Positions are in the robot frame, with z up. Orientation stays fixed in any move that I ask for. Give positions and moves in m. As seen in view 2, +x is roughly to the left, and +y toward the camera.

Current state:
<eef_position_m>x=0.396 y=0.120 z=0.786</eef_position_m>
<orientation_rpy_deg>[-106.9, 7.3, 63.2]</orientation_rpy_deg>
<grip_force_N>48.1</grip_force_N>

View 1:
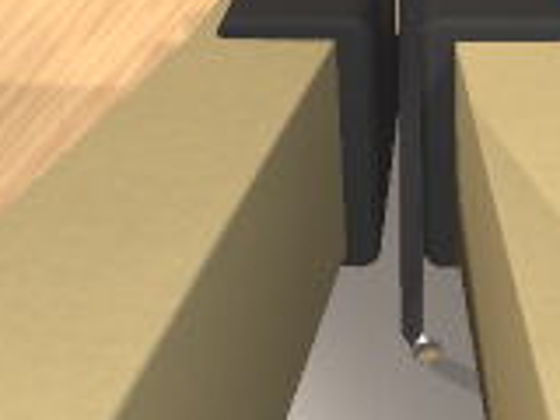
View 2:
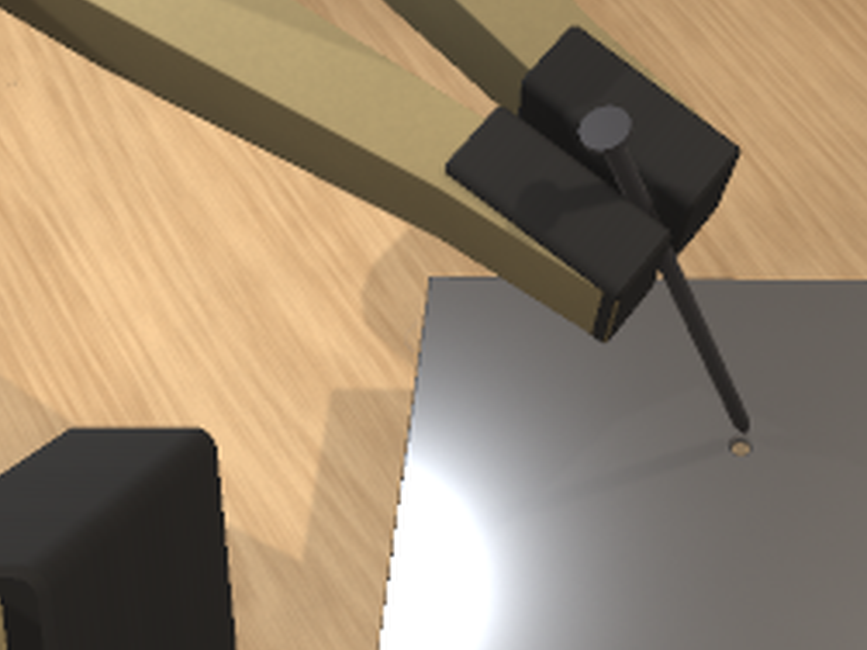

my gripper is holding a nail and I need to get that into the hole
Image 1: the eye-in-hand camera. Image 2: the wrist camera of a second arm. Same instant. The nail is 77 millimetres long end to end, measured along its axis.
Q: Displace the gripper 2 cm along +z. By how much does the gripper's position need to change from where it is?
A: x=0.000 y=0.000 z=0.020
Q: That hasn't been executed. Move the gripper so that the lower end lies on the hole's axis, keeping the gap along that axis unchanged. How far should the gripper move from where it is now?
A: x=0.001 y=0.001 z=0.000
